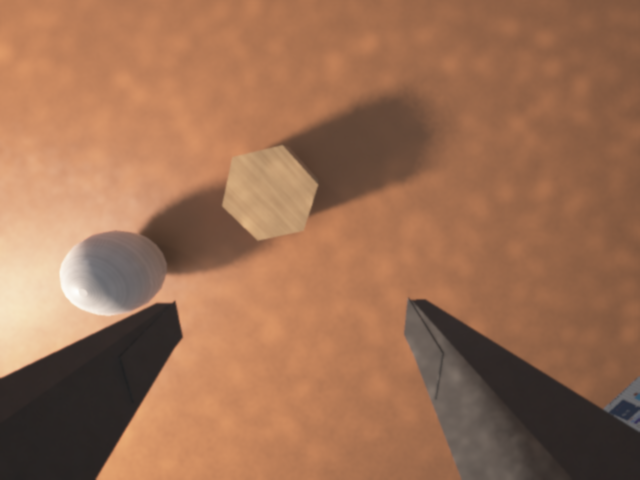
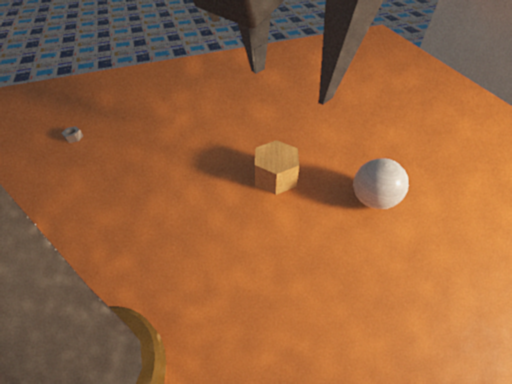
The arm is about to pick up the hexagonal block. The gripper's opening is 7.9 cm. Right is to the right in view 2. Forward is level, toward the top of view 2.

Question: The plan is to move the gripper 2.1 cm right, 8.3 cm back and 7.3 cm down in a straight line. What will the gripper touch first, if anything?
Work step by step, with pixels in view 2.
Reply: Path of the gripper's tip: [289, 85] to [311, 196]
Height above the table: 9.4 cm to 2.1 cm
After 9.6 cm, a finger hits the hexagonal block at [282, 157].
Answer: The hexagonal block
